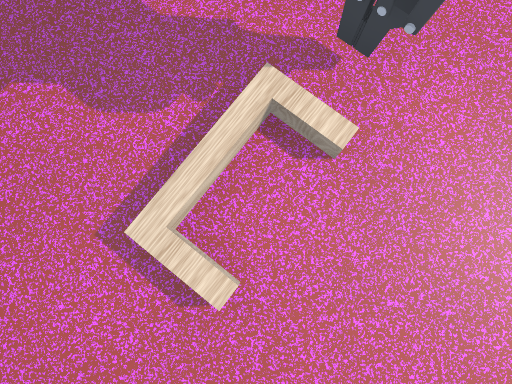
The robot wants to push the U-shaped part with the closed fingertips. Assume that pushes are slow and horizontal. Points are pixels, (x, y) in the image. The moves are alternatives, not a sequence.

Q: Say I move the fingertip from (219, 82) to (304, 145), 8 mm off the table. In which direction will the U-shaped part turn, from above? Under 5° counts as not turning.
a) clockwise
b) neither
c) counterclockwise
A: a

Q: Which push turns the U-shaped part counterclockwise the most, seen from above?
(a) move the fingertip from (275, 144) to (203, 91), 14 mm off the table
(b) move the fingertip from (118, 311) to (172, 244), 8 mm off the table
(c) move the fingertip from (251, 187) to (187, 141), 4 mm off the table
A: (a)

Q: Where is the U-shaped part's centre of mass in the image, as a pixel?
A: (231, 171)

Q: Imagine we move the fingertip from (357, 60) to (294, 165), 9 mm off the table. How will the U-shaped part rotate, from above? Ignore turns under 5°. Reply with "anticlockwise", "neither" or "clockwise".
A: clockwise

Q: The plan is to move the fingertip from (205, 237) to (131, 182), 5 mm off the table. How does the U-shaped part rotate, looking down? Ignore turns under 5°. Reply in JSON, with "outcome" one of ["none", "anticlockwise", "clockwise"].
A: {"outcome": "clockwise"}

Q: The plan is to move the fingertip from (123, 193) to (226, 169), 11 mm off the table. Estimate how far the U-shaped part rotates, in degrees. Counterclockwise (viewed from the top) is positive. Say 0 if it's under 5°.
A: 12

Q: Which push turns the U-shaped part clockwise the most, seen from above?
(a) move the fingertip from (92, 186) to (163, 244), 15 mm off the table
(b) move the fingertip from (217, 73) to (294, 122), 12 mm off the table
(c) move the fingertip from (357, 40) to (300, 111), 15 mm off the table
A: (b)

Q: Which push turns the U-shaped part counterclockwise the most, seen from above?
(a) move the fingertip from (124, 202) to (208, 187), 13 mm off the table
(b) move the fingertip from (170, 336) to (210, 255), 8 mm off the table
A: (a)

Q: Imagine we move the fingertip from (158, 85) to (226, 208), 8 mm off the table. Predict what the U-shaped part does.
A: It slides, and turns counterclockwise by about 15° (seen from above).

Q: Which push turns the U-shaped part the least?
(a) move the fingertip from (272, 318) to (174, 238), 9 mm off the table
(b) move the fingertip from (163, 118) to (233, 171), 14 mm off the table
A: (b)
